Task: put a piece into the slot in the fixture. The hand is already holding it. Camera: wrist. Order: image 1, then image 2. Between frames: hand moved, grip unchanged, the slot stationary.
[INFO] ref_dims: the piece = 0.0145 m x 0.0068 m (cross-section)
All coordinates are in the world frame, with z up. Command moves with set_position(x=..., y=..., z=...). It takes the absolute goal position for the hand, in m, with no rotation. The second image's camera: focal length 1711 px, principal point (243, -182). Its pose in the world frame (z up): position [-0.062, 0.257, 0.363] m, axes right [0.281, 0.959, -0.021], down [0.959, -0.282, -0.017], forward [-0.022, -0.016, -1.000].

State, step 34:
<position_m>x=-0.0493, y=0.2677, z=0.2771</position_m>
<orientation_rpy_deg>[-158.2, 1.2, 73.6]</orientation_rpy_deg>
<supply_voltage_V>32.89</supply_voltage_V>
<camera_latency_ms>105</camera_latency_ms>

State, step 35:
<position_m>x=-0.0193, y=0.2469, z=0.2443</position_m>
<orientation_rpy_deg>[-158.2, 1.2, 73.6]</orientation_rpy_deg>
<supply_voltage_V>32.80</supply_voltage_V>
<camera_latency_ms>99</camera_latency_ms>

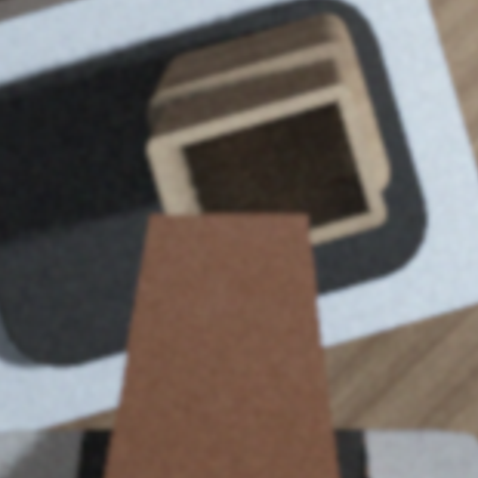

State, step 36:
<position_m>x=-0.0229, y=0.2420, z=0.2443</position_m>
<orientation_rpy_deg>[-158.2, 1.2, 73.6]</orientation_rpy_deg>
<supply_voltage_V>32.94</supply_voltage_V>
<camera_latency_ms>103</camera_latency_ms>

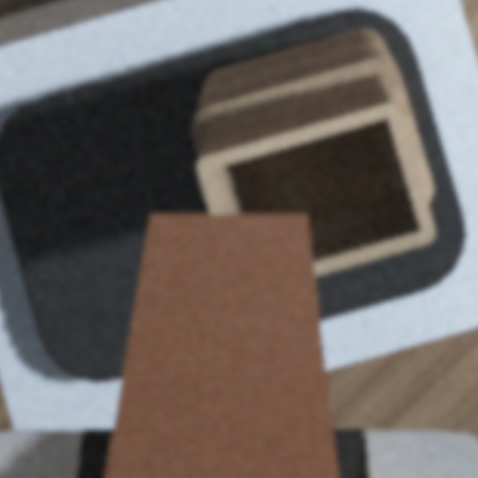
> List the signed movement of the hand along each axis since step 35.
x=-0.0036, y=-0.0049, z=0.0000
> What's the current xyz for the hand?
x=-0.0229, y=0.2420, z=0.2443
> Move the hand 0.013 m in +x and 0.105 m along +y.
set_position(x=-0.0099, y=0.3470, z=0.2443)
